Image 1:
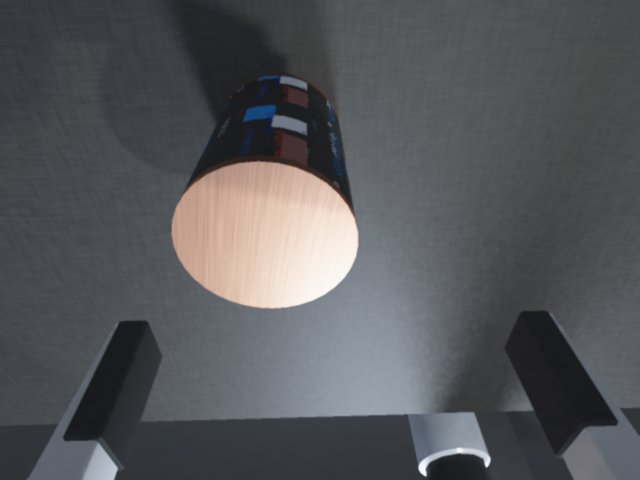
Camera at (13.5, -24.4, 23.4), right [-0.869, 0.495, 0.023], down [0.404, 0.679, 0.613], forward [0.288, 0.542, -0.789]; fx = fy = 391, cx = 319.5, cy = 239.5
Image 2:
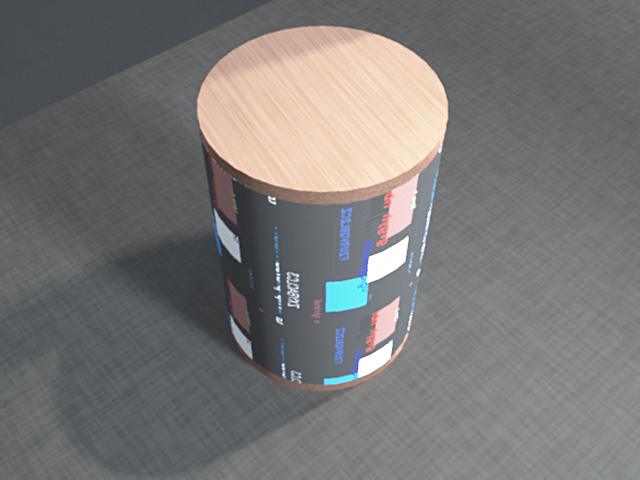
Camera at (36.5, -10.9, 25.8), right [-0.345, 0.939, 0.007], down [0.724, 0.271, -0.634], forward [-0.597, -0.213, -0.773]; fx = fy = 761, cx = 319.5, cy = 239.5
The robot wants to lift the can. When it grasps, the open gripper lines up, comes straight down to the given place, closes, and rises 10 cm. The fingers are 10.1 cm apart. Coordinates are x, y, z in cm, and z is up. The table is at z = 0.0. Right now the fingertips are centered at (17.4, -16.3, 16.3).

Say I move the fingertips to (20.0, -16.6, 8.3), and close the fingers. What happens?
It's held firmly, and lifts cleanly.

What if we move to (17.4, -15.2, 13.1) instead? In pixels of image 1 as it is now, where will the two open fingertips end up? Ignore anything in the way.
(204, 284) and (482, 278)

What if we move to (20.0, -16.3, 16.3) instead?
(91, 367) and (424, 359)

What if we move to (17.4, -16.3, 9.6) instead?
(205, 209) and (446, 204)
